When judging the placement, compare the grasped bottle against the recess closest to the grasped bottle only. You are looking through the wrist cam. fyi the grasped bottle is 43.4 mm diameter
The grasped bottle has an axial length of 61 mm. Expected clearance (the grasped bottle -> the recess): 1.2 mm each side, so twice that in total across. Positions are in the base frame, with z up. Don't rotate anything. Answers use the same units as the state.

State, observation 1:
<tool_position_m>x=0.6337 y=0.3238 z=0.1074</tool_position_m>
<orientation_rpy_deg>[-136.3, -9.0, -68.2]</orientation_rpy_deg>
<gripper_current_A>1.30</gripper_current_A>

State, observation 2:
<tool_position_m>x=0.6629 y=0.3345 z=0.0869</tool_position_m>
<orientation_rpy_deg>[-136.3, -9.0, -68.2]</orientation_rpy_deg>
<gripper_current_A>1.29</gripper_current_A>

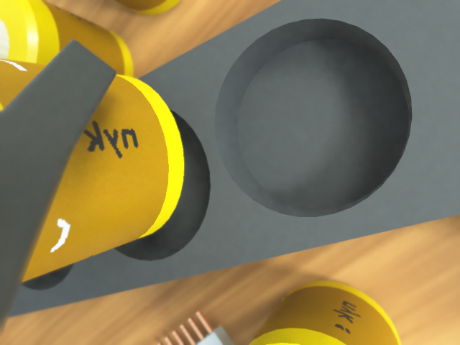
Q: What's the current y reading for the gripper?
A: 0.3345 m

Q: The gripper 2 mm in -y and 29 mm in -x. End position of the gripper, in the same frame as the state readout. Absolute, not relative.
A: x=0.6339 y=0.3325 z=0.0869

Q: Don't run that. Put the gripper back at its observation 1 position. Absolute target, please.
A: x=0.6337 y=0.3238 z=0.1074

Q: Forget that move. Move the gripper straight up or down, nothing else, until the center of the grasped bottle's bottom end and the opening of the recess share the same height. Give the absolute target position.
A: x=0.6629 y=0.3345 z=0.0810
